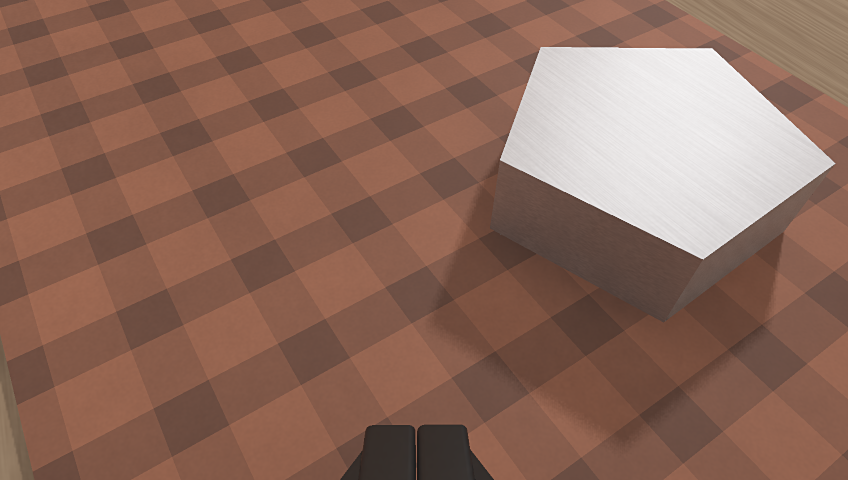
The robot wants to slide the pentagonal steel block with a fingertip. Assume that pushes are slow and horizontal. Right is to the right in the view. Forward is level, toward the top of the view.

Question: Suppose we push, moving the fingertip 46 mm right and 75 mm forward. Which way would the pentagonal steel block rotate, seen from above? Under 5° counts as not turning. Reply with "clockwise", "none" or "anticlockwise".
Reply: clockwise

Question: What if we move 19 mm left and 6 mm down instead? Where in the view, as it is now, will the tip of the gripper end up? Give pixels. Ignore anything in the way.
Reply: (292, 469)
